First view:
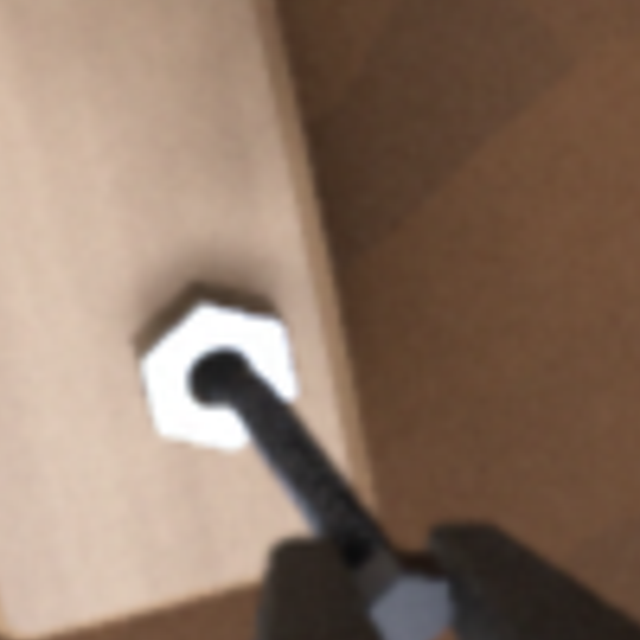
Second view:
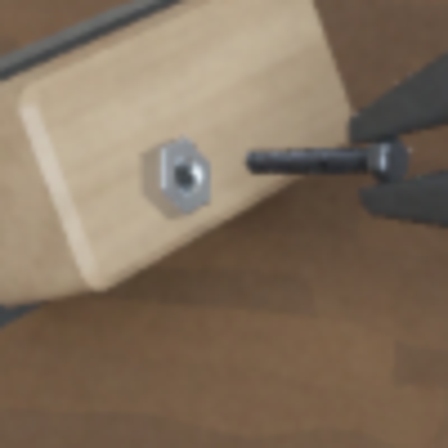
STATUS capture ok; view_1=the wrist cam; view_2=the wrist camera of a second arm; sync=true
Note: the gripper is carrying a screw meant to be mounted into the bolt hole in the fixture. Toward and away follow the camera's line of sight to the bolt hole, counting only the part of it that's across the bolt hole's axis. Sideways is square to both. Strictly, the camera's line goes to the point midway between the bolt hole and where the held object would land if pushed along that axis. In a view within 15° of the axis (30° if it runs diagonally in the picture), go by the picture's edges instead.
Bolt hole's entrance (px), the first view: [220, 378]
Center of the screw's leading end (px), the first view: [249, 393]
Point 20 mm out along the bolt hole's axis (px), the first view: [272, 507]
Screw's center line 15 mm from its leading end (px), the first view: [325, 499]
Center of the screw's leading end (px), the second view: [252, 162]
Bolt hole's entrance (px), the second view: [187, 175]
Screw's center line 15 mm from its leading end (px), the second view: [324, 161]
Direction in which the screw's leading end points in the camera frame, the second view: [-0.73, 0.01, 0.68]
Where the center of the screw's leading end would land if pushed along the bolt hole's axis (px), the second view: [204, 173]
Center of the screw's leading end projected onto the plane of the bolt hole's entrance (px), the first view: [223, 331]
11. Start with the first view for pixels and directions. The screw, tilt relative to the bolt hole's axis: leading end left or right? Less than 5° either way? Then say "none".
Left
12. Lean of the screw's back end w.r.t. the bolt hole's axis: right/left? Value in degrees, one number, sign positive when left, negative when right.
-7.3
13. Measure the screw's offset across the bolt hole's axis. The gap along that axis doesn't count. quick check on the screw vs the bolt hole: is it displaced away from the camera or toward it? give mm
toward the camera, 4 mm
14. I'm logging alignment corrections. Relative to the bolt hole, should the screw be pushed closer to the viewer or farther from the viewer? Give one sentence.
It should be pushed farther from the viewer.
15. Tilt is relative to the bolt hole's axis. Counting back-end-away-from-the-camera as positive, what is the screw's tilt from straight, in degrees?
5.7 degrees
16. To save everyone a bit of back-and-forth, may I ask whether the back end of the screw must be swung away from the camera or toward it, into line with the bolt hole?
Toward
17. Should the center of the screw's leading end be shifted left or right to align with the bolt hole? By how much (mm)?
2 mm left
